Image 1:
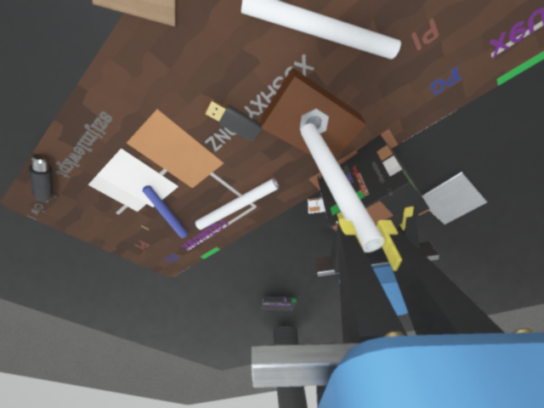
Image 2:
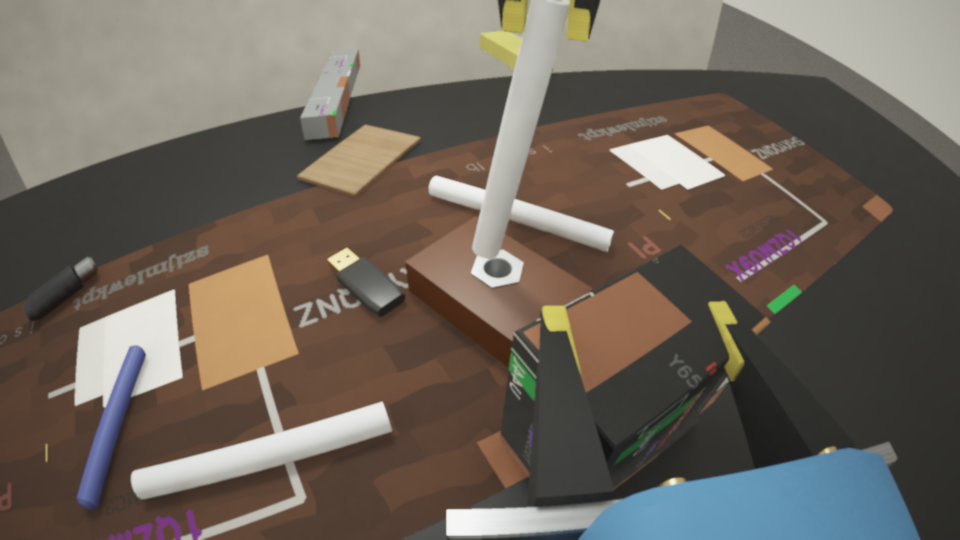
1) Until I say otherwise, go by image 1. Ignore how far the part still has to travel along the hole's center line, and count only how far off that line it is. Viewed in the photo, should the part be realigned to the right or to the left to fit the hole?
Right
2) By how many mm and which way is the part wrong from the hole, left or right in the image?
5 mm left
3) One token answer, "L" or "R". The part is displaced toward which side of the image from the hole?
L
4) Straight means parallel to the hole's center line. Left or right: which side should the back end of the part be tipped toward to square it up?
Left
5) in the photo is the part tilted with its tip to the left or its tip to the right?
left
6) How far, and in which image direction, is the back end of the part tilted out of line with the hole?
8.5° to the right
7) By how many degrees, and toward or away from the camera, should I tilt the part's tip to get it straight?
3.1 degrees, away from the camera.
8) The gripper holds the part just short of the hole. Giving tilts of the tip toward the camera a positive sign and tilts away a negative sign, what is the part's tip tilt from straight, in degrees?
+3.1°
